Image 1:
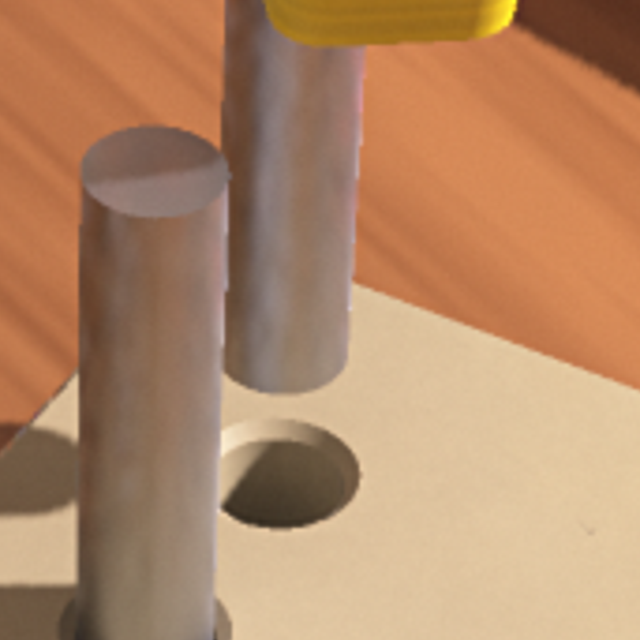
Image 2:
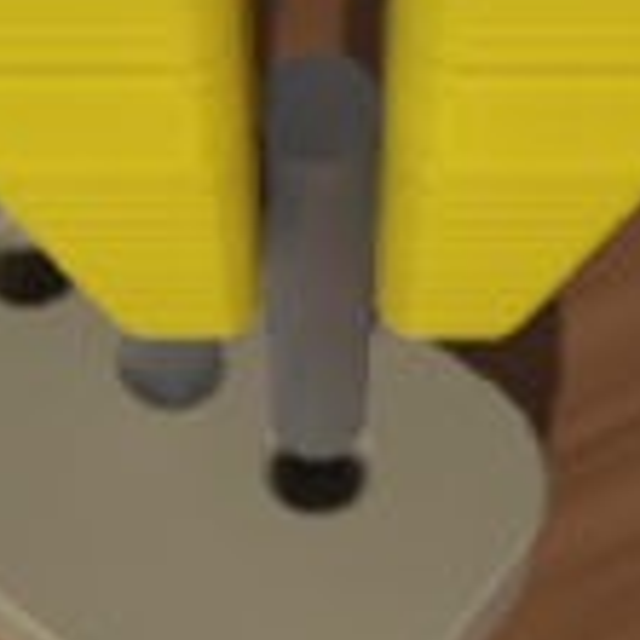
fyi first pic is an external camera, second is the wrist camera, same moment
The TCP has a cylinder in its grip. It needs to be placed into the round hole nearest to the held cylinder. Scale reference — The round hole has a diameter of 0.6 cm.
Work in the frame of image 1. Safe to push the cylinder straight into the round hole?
Yes. It's lined up and straight, so push it straight in.

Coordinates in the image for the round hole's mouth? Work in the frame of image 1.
(277,472)

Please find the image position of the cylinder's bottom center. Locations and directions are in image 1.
(281,351)

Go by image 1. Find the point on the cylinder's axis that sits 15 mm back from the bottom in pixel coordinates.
(293,72)

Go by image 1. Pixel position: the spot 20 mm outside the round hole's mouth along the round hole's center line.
(293,112)

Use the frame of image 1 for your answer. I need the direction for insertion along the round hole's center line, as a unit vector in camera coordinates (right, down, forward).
[-0.12, 0.73, 0.67]

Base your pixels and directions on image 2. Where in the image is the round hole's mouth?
(318,462)

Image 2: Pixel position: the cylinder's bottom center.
(318,414)

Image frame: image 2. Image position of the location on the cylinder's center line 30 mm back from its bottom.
(318,149)

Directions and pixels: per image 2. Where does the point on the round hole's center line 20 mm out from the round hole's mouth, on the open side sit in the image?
(317,314)

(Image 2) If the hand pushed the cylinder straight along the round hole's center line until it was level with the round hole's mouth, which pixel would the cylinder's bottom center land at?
(318,461)

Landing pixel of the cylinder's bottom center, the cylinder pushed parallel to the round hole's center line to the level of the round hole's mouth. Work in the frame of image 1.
(275,472)

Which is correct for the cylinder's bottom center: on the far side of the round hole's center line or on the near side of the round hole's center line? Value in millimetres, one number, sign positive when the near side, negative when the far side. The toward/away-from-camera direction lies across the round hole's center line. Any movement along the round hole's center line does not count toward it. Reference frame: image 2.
-0.1
